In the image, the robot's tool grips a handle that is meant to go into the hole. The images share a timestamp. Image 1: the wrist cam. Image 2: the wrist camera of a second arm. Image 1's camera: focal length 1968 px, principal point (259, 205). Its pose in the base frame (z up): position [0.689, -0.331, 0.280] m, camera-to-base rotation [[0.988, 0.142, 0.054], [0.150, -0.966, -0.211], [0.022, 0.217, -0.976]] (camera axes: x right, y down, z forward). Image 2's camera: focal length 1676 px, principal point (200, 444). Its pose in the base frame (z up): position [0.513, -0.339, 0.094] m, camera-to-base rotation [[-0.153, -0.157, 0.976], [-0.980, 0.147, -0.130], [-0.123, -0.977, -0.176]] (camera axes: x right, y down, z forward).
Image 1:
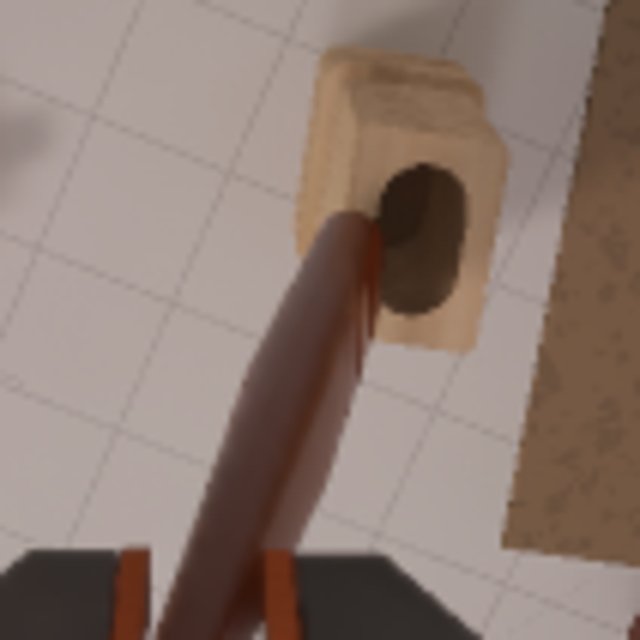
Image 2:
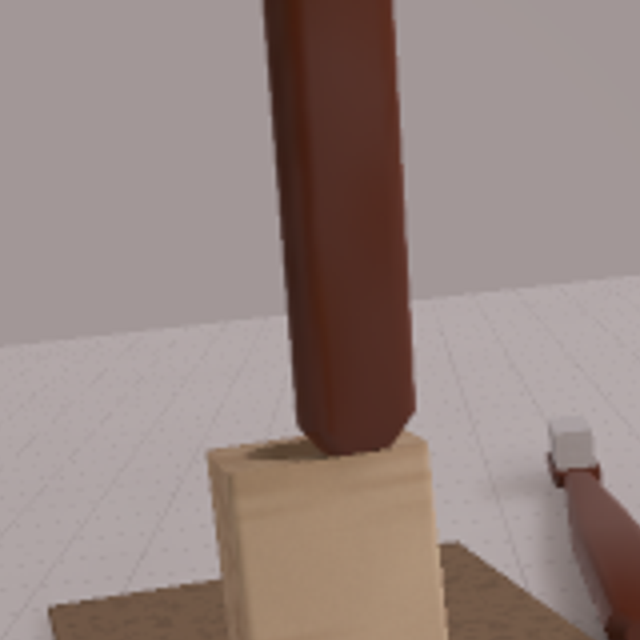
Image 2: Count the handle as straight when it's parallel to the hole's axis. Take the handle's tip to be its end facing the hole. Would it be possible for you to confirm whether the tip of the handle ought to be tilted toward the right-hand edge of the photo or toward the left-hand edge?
It ought to be tilted toward the right-hand edge.

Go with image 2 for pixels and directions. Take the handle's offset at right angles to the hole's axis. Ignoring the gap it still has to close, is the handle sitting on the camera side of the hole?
Yes

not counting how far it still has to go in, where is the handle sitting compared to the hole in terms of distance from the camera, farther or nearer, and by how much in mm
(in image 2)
nearer, 6 mm

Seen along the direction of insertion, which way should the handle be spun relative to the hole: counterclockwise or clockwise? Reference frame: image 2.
It should be spun clockwise.

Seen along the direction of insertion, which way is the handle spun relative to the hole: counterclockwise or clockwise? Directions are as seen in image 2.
It's spun counterclockwise.

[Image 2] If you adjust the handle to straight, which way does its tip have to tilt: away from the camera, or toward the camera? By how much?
Toward the camera, 9 degrees

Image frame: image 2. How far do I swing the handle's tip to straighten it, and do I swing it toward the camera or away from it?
9°, toward the camera
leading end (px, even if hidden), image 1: (351, 266)
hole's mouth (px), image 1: (418, 240)
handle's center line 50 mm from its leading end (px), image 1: (303, 386)
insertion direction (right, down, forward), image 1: [-0.02, -0.22, 0.98]
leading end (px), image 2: (358, 446)
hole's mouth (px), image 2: (313, 446)
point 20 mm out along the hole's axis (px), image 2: (296, 292)
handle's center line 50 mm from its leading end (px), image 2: (330, 38)
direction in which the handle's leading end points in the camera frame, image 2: [0.09, 0.94, 0.33]
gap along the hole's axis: 1 mm
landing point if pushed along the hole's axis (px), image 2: (358, 451)
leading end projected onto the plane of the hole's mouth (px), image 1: (351, 265)

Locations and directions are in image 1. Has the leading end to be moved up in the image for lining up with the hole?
yes

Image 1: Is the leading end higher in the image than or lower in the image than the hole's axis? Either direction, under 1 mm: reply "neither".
lower

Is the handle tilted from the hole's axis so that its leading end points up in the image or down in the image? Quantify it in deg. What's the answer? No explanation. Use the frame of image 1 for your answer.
down, 1°
